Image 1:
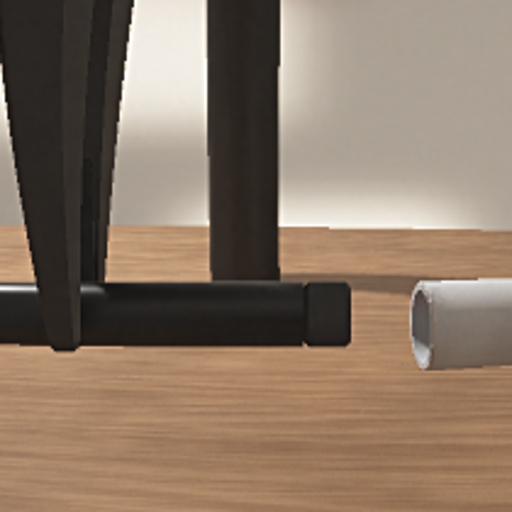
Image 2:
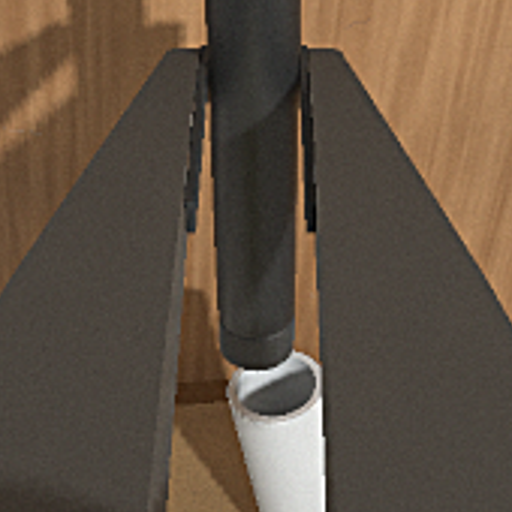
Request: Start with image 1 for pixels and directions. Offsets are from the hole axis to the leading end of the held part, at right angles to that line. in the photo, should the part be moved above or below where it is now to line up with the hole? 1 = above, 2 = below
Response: 2
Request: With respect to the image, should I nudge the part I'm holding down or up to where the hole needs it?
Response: down
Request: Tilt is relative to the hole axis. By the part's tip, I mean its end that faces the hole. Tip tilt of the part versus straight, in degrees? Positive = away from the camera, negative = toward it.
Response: -8°
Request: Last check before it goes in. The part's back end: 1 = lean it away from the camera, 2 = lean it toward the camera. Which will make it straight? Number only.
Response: 2
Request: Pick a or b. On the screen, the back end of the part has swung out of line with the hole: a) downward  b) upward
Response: b
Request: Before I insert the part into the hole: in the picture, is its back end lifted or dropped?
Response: Lifted
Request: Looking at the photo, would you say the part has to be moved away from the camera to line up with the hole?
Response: Yes
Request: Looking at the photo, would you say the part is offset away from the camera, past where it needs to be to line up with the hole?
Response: No
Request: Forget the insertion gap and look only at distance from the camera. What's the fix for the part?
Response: Move it away from the camera.
